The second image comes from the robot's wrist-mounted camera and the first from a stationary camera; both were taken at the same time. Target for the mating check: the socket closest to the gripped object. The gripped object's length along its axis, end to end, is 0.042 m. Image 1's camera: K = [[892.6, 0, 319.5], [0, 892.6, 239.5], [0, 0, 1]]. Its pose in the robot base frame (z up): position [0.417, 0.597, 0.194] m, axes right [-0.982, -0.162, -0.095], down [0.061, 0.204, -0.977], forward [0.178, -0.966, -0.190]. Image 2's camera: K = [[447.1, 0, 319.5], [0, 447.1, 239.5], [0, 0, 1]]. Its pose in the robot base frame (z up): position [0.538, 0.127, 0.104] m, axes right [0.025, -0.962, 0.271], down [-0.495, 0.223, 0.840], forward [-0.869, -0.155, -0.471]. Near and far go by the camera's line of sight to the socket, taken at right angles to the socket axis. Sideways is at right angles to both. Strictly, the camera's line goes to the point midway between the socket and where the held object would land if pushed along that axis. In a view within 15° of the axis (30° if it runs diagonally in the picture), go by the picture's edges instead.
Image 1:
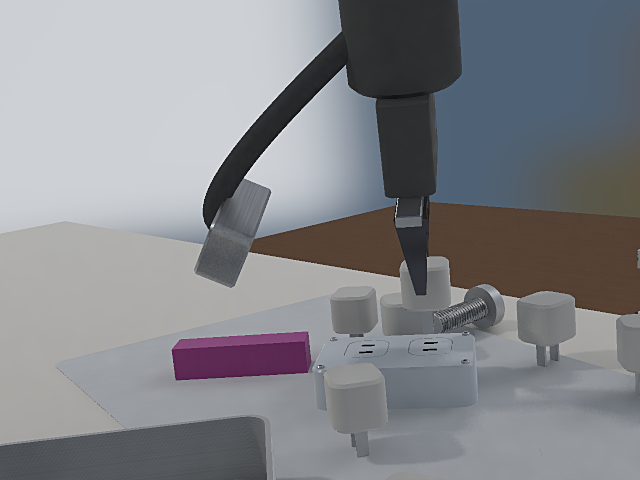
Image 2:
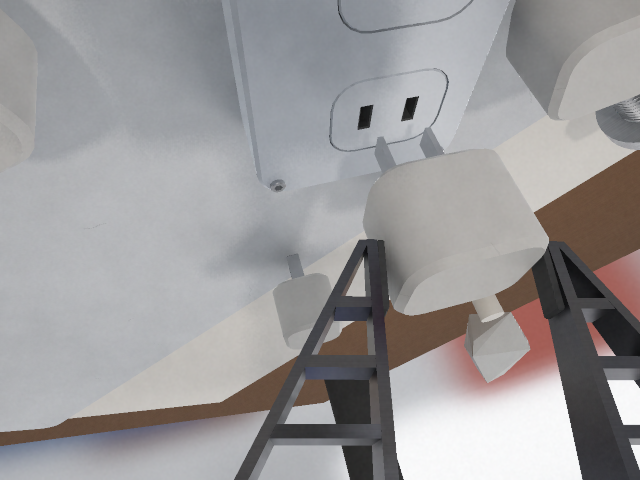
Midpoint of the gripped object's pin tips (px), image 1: (429, 330)
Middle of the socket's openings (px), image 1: (430, 346)
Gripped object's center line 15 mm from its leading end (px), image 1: (427, 306)
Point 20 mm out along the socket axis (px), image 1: (427, 314)
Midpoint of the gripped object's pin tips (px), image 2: (401, 139)
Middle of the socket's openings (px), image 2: (387, 113)
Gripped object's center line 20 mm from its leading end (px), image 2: (431, 201)
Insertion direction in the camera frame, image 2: [-0.27, -0.84, 0.47]
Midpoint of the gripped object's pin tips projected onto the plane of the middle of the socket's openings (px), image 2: (388, 113)
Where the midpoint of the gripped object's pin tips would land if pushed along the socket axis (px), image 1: (430, 346)
